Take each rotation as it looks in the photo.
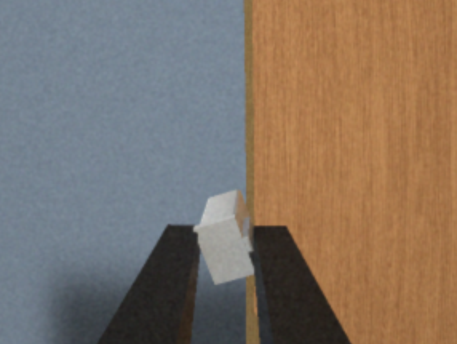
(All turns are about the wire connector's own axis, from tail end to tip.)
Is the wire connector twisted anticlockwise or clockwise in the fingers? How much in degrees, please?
Anticlockwise, 20°

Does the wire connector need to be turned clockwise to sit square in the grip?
Yes
